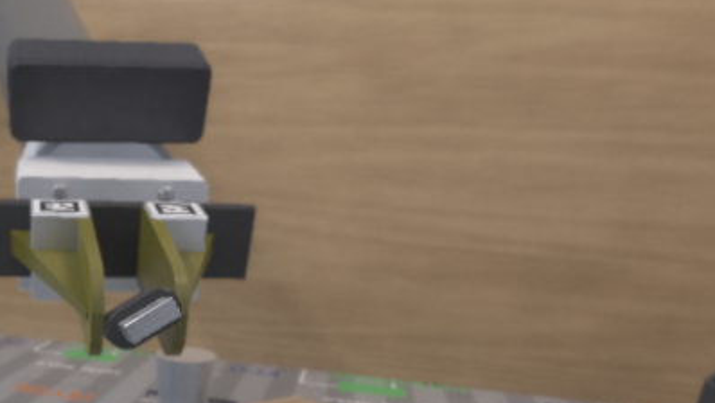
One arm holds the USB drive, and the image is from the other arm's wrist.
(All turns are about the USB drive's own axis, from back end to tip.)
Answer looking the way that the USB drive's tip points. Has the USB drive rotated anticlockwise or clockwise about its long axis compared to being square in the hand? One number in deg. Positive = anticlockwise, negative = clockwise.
-31
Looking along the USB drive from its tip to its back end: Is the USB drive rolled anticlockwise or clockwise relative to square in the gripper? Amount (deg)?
Anticlockwise, 31°
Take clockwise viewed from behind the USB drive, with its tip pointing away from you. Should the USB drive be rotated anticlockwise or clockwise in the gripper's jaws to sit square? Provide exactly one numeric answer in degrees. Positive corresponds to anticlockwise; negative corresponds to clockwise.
31
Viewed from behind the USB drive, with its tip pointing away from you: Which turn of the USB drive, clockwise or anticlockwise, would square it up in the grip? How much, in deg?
Anticlockwise, 31°
